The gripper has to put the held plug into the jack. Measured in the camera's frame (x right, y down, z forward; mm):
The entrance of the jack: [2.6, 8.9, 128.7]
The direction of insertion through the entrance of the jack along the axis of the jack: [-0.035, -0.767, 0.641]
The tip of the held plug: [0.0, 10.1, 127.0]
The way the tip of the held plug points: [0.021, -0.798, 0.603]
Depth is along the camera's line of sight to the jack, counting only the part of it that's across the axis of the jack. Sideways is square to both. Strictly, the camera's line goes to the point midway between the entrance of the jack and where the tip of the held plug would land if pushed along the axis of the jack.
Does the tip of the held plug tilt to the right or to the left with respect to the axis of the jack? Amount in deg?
right, 3 degrees
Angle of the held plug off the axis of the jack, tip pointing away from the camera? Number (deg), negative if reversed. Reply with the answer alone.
-3
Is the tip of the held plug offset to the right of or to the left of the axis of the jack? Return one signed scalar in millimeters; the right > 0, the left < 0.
-2.6
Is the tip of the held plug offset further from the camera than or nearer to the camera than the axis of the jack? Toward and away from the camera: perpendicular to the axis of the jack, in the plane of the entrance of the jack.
nearer
